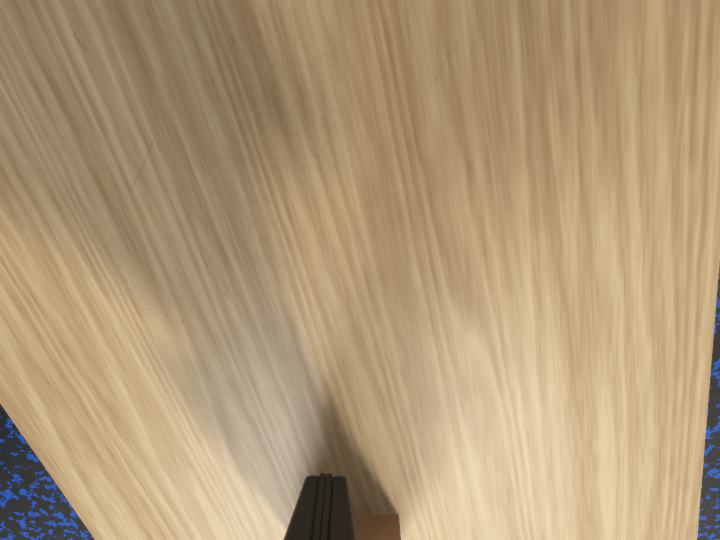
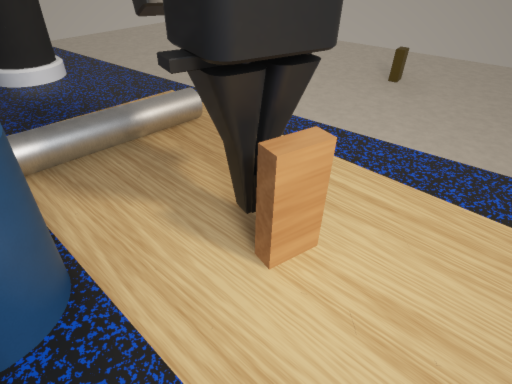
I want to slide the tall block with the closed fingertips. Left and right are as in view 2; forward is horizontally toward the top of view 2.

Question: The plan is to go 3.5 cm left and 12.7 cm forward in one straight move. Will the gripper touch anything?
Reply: No.
